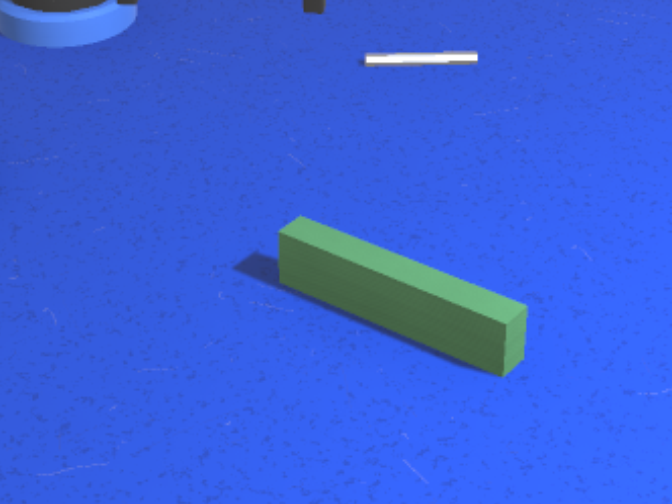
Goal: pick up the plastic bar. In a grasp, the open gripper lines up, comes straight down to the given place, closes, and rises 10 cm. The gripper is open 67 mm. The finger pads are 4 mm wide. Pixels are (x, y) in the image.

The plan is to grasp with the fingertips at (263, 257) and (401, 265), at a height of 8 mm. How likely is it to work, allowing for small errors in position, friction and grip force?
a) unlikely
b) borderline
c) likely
a
